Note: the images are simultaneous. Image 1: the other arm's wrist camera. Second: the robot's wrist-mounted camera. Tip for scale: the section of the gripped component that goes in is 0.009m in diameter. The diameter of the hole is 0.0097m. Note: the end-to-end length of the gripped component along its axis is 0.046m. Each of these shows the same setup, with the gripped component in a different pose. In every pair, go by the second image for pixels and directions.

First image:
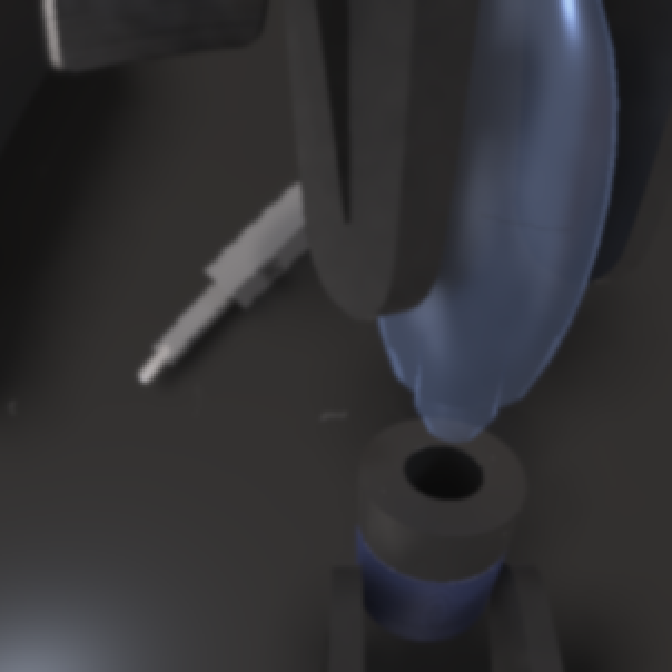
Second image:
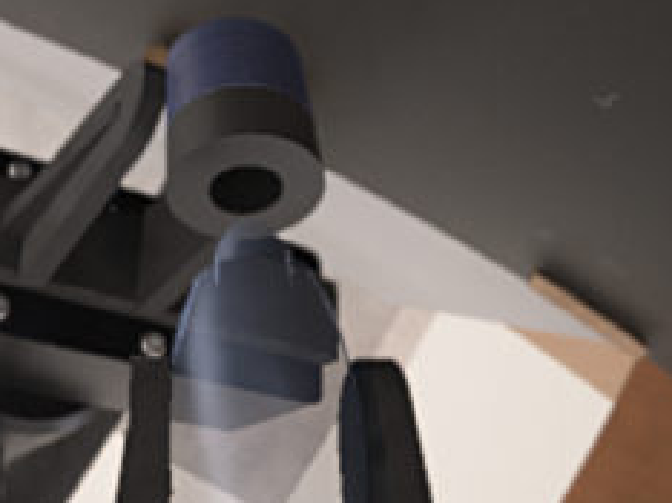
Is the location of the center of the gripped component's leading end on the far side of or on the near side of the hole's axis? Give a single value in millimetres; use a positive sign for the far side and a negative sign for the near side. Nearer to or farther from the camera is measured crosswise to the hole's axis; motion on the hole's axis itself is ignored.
0

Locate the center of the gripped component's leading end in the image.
(250, 235)

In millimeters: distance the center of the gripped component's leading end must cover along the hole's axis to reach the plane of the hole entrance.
7 mm

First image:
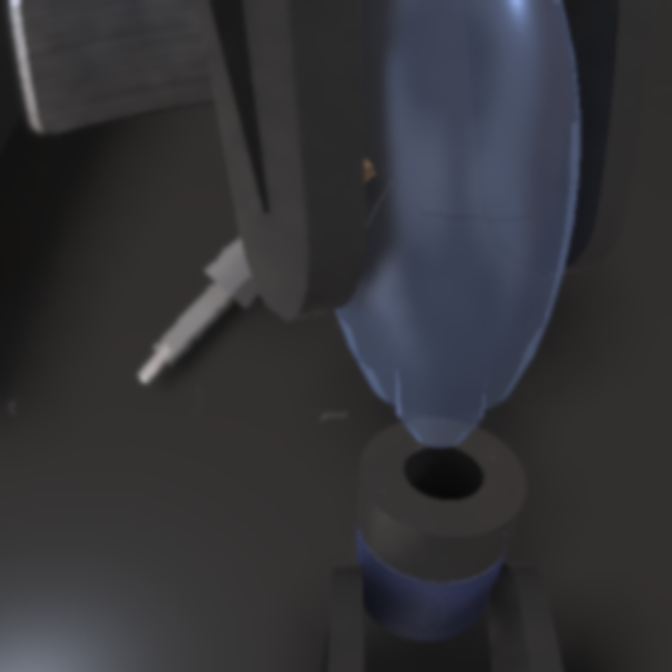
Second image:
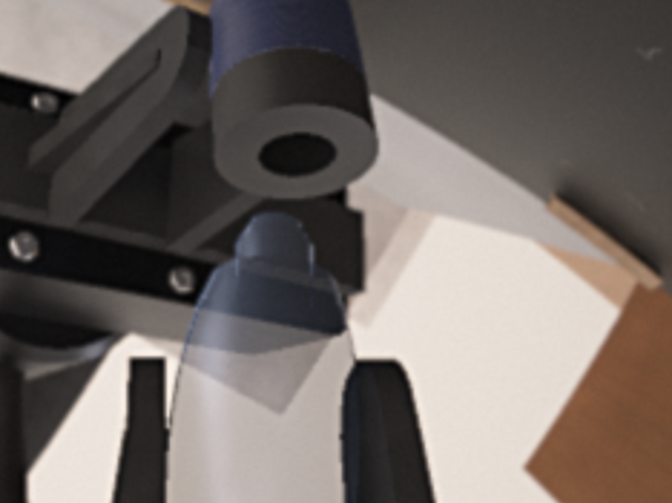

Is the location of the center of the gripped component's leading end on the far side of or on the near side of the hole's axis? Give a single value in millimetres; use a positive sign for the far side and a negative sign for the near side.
1

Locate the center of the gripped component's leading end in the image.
(275, 224)

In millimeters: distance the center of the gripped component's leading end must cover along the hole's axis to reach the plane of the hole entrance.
9 mm

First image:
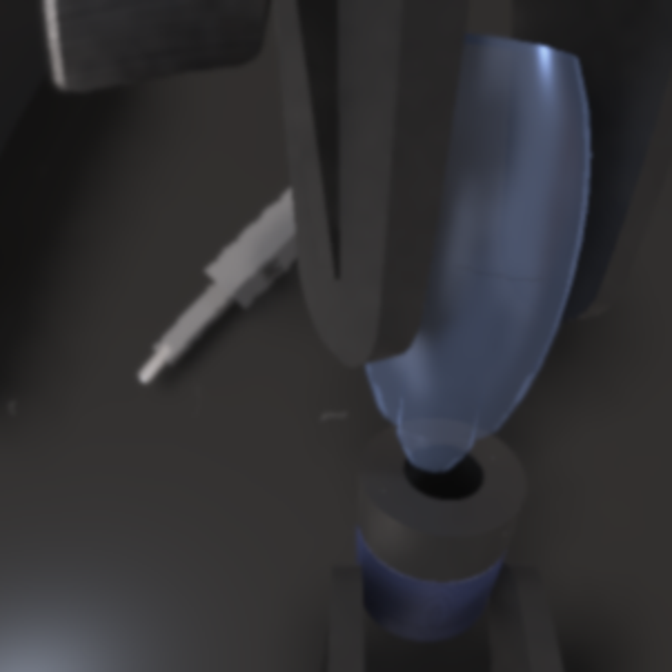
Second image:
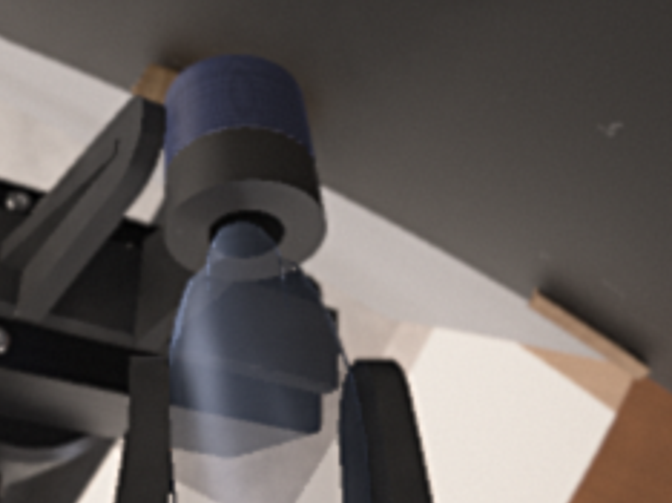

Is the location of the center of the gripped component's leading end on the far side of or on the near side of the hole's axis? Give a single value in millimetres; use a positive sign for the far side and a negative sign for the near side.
-2

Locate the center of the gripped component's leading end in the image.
(240, 238)

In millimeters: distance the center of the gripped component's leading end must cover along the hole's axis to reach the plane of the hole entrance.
2 mm

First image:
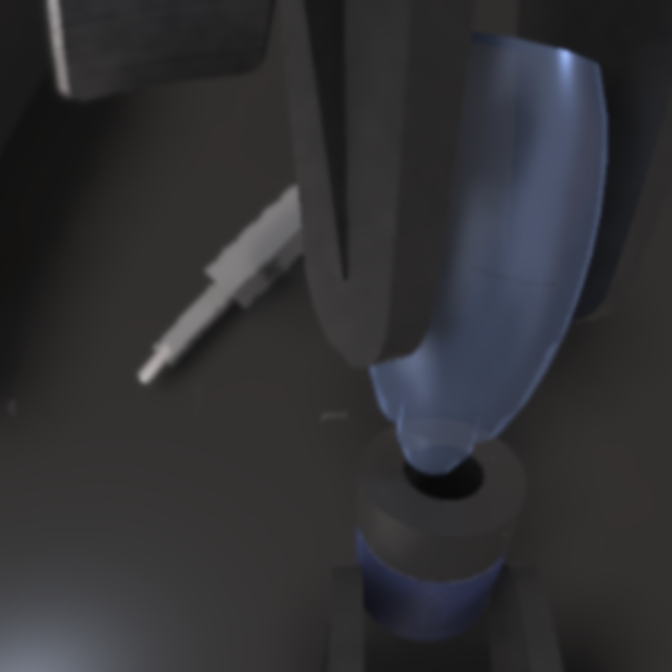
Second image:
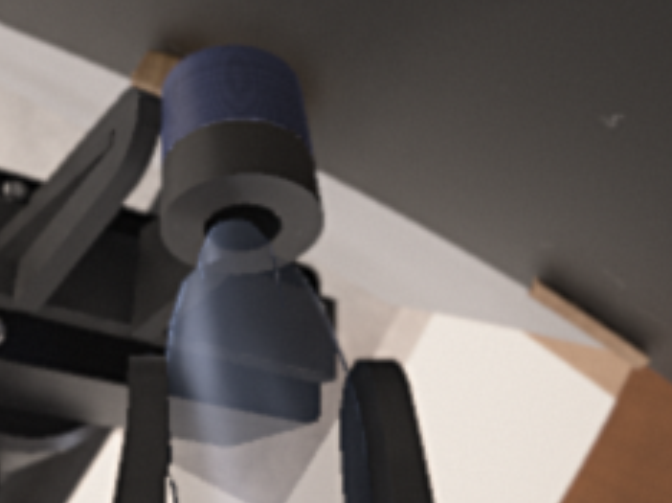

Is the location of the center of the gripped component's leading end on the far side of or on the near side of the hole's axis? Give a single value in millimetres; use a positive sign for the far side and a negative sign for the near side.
-1

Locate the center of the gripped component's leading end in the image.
(232, 234)

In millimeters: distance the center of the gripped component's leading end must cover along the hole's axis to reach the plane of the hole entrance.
2 mm

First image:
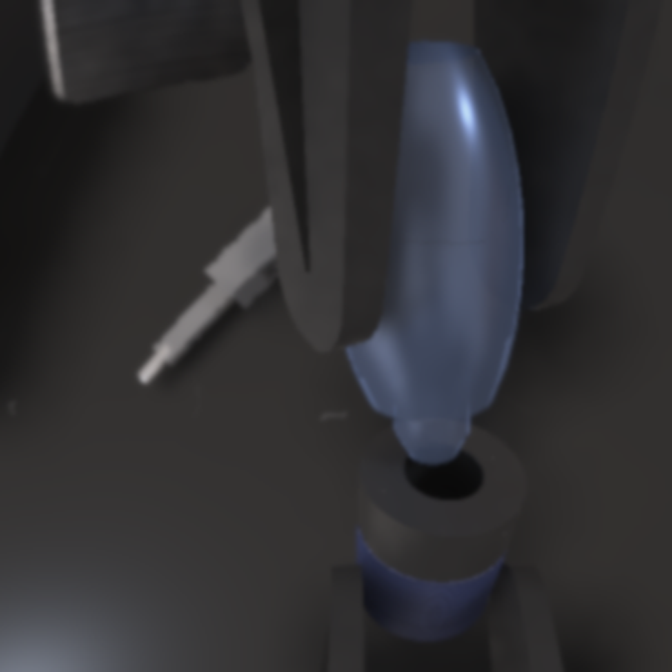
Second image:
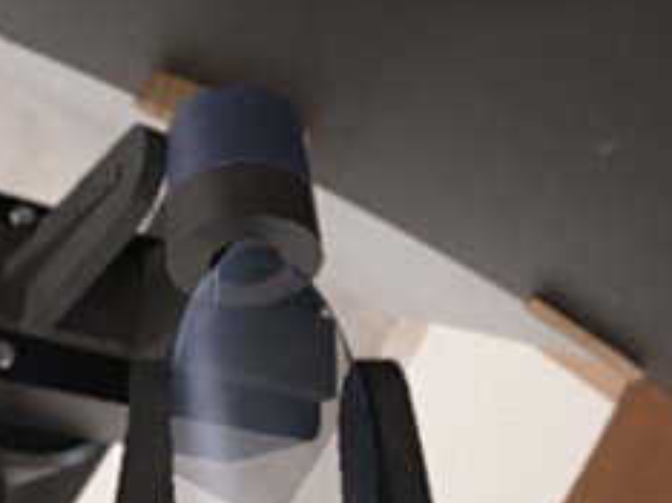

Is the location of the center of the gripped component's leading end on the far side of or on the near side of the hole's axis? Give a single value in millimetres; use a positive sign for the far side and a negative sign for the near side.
-3

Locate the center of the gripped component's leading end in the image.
(249, 256)

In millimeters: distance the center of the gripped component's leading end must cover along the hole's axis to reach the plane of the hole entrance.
1 mm

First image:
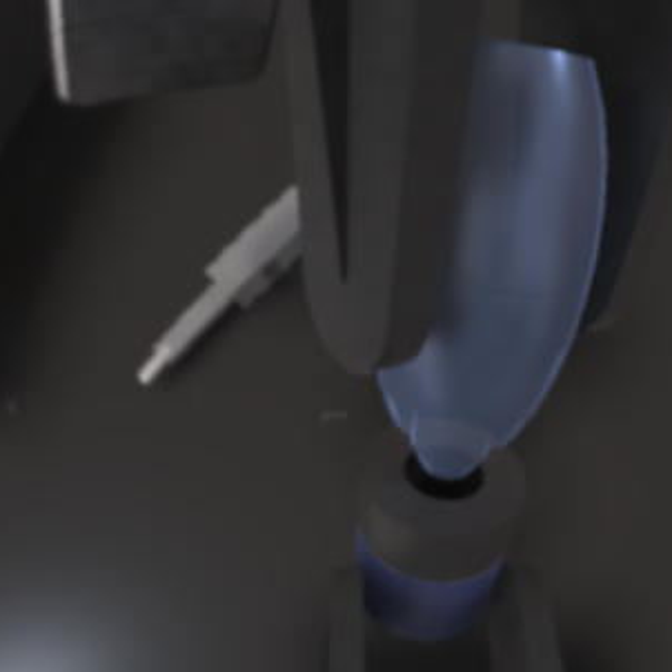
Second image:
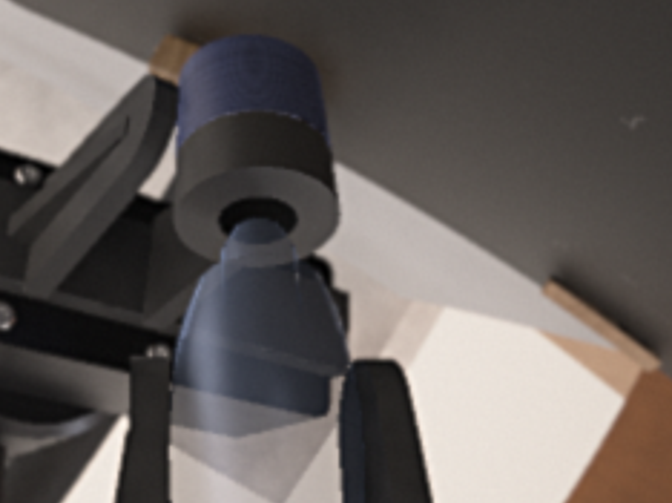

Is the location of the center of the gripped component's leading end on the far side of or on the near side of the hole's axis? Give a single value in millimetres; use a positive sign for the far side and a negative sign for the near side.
0

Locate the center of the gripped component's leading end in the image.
(258, 233)

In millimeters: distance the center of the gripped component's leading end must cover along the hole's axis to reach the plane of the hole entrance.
2 mm
